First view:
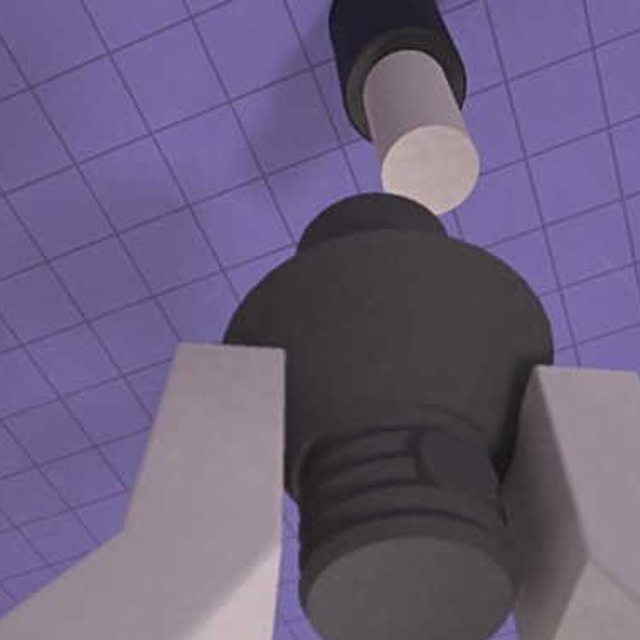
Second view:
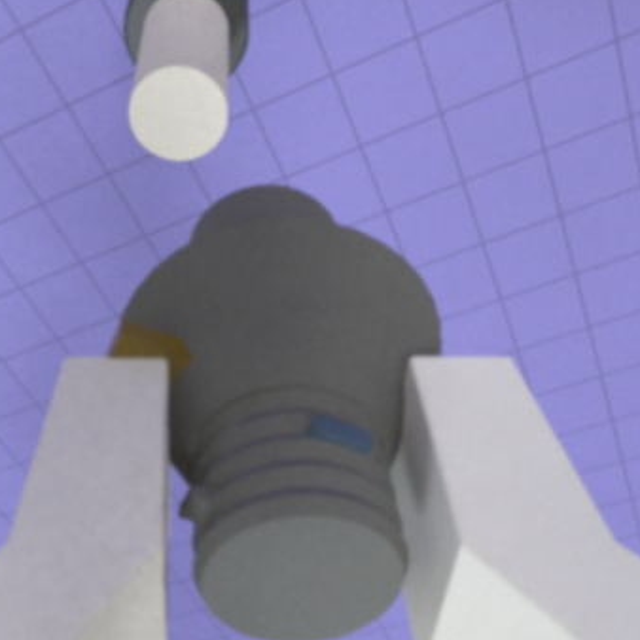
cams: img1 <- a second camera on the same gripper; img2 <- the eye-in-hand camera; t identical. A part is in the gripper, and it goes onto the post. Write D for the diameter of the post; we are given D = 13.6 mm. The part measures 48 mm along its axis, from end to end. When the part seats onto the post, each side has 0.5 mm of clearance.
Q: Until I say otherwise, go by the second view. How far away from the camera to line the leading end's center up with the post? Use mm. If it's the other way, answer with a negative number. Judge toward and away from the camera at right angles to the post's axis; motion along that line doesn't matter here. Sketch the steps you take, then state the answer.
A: The second view: leading end at [264, 253], post at [178, 115]
The first view: leading end at [373, 262], post at [430, 172]
Let g be the gap along the axis, d the offset away from the second view's camera, and s the offset to the right in the second view
s ≈ 11.3 mm
In the second view it looks 14.1 mm out along the axis: 0.43 g + 0.9 d - 0.09 s = 14.1
In the first view it looks 7.2 mm out along the axis: 0.46 g - 0.8 d - 0.39 s = 7.2
Solving: g = 29.7 mm, d = 2.6 mm
Final answer: -2.6
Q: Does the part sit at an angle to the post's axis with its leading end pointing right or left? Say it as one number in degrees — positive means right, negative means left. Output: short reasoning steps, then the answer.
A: Leading end at [264, 253]
30 mm back along its center line: [283, 426]
If it were straight, that would be at [271, 434]
The difference has a component of 11.4 px right
At about 10.86 px/mm, that's 11.4 / 10.86 = 1.0 mm
Its rear end leans asin(1.0 / 30) = 2° that way, so its leading end points left
Final answer: -2
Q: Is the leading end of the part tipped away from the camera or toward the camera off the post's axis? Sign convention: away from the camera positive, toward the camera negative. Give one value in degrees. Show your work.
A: If it were straight, the part would be seen about 33° from end-on
It's seen about 32° from end-on
Its rear end leans 33 - 32 = 1° toward the camera, so its leading end points away from the camera
Final answer: +1
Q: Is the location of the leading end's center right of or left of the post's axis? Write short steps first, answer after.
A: Leading end at [264, 253], post at [178, 115]
Gap along the axis ≈ 29.8 mm
Pushed straight on, it lands at [259, 134]
Its miss has a component of 81.4 px right
Scale that way ≈ 7.22 px/mm
Offset = 81.4 / 7.22 = 11.3 mm
Final answer: right
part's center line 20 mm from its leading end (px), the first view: [385, 373]
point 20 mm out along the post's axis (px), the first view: [453, 244]
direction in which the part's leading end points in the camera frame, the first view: [0.00, -0.67, 0.74]
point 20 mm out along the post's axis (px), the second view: [171, 188]
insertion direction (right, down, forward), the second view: [0.04, -0.69, 0.72]
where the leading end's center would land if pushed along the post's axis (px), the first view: [352, 149]
